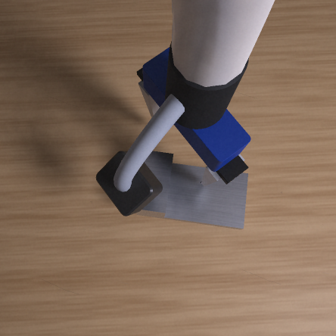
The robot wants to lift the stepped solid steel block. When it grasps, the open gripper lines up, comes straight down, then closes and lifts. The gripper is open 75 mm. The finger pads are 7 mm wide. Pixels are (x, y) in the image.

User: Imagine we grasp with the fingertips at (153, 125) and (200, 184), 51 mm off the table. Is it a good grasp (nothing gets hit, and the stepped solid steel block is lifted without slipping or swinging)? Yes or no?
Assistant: No
